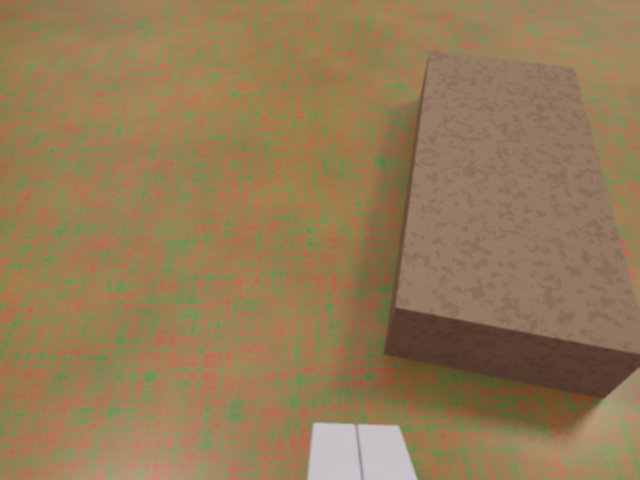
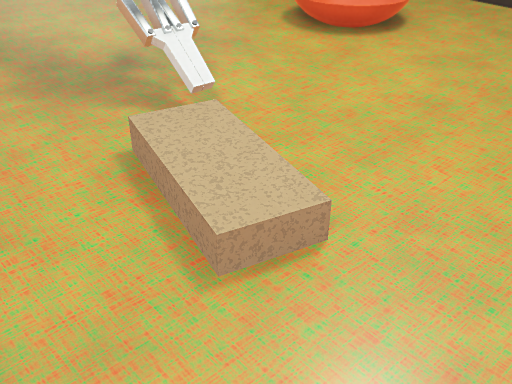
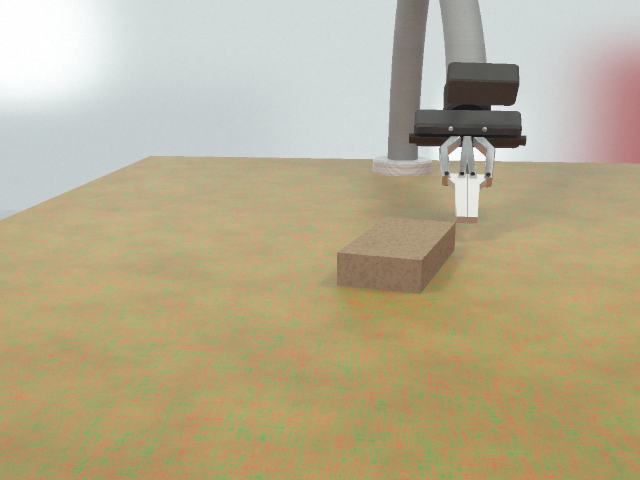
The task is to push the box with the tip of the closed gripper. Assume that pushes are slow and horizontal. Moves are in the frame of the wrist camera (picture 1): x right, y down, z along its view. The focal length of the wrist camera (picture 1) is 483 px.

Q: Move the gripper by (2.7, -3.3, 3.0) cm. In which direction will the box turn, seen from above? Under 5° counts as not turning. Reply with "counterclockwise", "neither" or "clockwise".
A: neither
